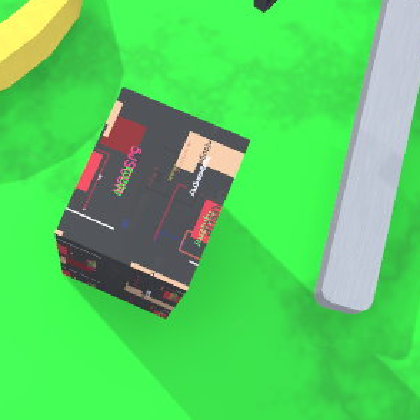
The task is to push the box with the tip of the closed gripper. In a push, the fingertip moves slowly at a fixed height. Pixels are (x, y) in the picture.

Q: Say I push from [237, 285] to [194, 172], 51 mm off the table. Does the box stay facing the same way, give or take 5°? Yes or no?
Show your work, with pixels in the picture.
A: In the picture, it goes mostly up.
The center of mass is at [146, 214]. Projected to the push's height, it's at [148, 207].
The push's line passes right of the center of mass.
Pushing up, right of the center of mass, turns it counterclockwise.
Answer: No
